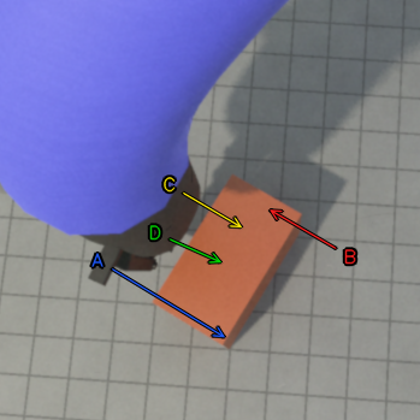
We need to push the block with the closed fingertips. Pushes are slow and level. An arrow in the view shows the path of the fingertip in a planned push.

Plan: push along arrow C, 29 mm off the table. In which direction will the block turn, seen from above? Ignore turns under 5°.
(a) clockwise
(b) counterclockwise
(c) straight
a
